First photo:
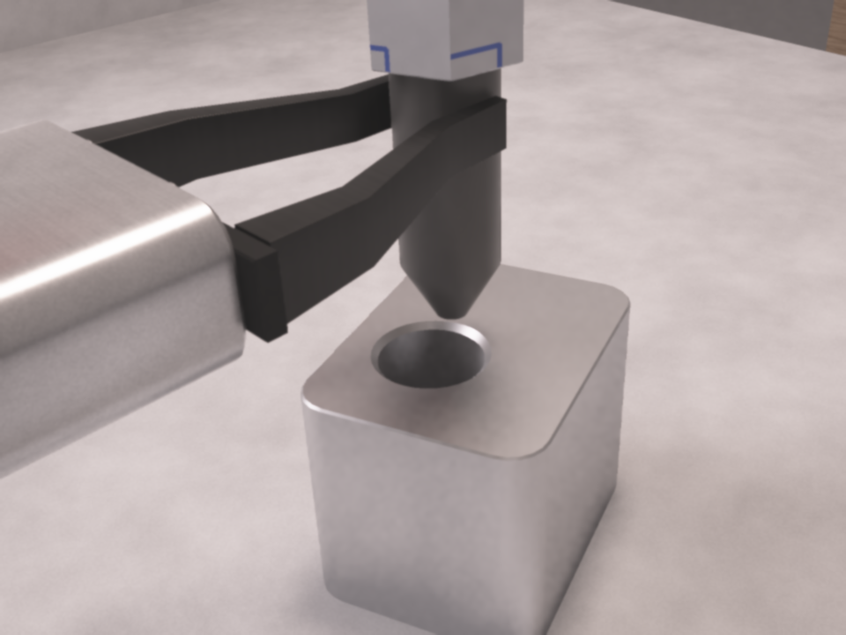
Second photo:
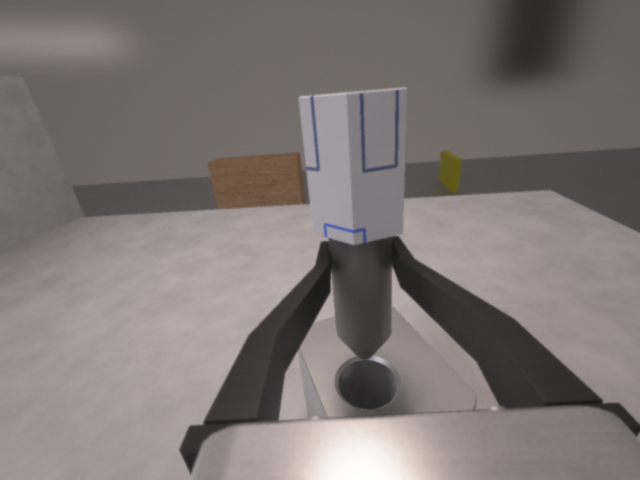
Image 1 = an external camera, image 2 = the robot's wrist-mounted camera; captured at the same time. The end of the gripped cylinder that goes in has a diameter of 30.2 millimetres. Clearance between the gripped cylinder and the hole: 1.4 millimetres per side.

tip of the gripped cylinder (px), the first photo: (452, 311)
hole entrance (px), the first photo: (431, 353)
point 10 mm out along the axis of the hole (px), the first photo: (429, 325)
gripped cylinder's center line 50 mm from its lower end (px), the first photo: (447, 158)
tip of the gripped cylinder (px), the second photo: (364, 353)
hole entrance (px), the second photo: (367, 380)
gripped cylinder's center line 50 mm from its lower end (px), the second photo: (361, 279)
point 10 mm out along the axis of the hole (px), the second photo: (366, 367)
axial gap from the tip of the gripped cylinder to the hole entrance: 10.5 mm
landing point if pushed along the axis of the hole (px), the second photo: (365, 366)
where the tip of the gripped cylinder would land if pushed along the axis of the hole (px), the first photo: (452, 340)
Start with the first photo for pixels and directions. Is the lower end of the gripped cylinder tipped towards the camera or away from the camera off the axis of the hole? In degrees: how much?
0°
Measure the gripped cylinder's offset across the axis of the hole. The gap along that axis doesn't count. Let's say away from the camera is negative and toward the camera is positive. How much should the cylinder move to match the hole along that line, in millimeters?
+6.7 mm
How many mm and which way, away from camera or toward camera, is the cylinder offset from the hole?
6.7 mm away from the camera.
